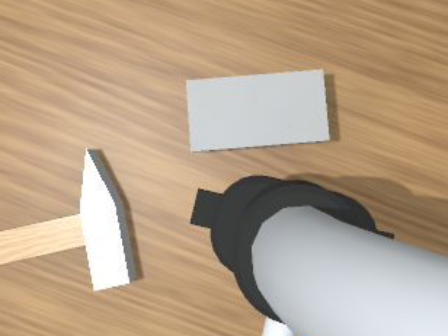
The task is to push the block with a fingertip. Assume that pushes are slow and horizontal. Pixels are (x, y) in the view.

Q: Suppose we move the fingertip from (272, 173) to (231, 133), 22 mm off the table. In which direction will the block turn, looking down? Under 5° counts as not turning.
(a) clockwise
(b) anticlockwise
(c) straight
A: a
